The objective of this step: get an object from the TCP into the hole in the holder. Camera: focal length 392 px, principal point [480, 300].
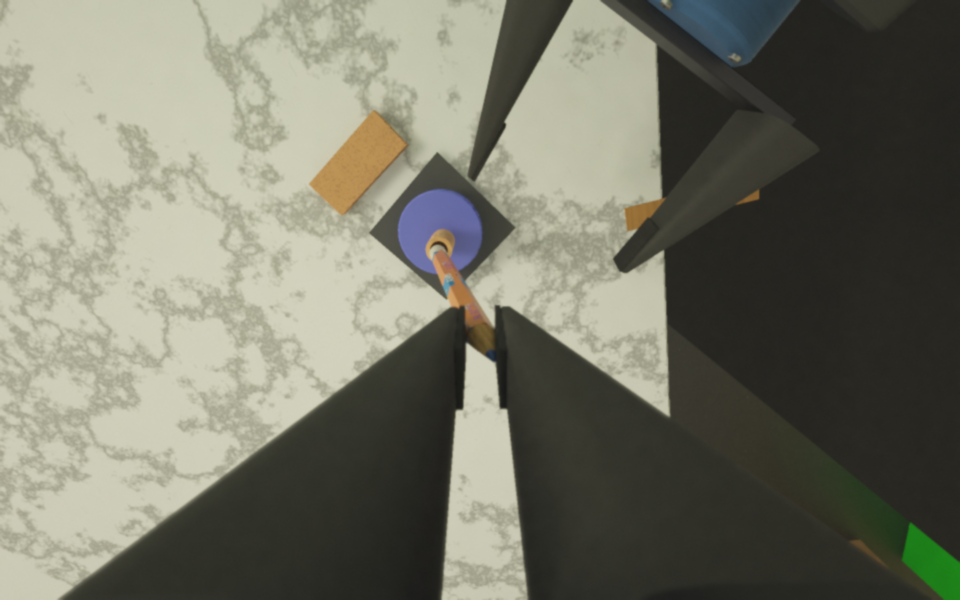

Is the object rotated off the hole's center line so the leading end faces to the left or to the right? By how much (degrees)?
11 deg left
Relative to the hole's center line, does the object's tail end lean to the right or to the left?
Right
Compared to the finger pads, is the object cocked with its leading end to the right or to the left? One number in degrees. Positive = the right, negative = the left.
-11
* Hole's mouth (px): [438, 250]
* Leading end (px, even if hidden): [437, 252]
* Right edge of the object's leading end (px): [443, 252]
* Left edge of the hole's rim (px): [429, 250]
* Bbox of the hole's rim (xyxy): [429, 241, 447, 258]
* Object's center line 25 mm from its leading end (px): [442, 261]
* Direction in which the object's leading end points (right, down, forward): [-0.20, -0.31, 0.93]
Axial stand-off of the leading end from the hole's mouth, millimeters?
Unclear when looking along the axis: about 1 to 26 mm. A look from the side would help.
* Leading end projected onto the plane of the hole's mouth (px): [438, 250]
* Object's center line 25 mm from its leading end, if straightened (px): [433, 262]
